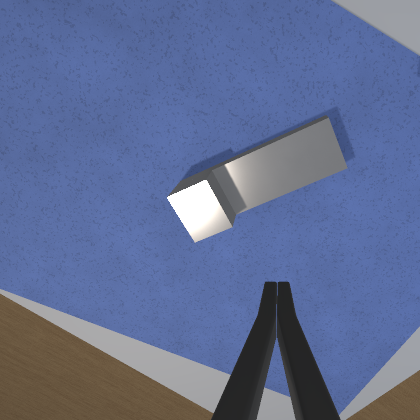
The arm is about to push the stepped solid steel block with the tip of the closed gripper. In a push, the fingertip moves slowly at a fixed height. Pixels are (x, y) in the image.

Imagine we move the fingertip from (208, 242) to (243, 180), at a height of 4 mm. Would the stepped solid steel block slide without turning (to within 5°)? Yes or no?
No
